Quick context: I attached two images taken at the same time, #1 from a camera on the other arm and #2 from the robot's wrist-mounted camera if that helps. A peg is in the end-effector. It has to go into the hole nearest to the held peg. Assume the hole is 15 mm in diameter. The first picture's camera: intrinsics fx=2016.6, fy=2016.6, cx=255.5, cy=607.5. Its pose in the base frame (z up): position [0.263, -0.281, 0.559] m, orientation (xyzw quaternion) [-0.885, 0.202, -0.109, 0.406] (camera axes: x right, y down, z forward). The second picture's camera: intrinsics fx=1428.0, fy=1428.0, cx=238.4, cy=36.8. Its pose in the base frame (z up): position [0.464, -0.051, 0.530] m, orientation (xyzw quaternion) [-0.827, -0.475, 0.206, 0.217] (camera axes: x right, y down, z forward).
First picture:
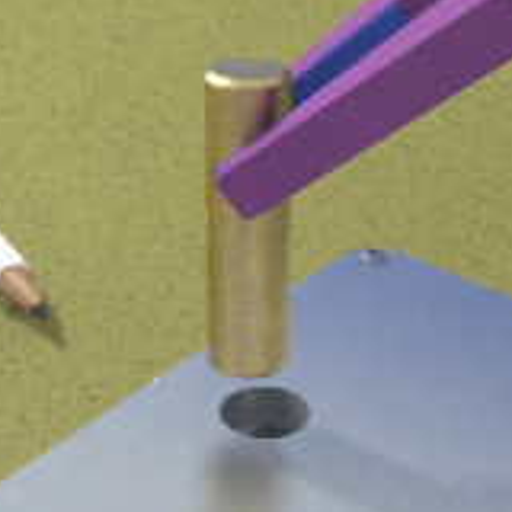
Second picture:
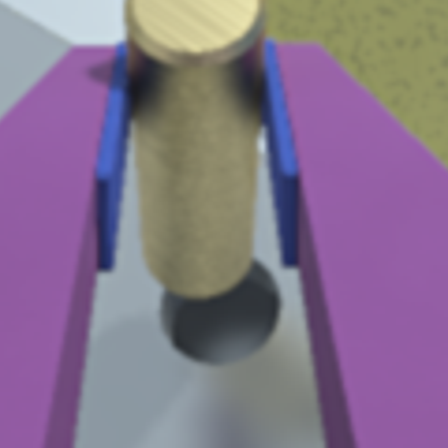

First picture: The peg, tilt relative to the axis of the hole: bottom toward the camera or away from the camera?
Toward
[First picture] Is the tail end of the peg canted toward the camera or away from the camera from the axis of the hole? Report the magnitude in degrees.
9° away
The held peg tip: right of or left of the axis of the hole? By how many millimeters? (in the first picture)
3 mm left
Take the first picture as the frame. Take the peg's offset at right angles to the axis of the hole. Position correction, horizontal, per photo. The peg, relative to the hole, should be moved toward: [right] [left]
Right
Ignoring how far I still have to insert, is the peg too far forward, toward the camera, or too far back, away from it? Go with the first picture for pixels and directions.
It's too far forward.
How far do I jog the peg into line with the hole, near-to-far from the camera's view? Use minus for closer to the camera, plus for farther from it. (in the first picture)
+1 mm
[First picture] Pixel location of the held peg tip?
(248, 363)
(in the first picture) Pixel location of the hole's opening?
(264, 412)
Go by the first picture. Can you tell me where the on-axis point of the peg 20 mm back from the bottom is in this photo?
(248, 245)
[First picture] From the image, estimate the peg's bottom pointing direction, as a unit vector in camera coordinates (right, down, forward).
[0.00, 0.85, 0.52]
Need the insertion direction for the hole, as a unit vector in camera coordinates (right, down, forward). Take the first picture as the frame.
[-0.03, 0.76, 0.65]
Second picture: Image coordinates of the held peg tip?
(197, 249)
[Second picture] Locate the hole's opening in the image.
(220, 306)
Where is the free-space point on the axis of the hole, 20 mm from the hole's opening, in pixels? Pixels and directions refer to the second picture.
(193, 233)
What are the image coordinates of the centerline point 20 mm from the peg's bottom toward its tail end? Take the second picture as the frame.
(196, 160)
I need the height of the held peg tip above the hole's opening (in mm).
10
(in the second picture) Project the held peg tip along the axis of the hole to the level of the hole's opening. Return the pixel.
(210, 285)
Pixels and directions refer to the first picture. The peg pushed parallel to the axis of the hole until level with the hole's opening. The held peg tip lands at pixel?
(246, 415)
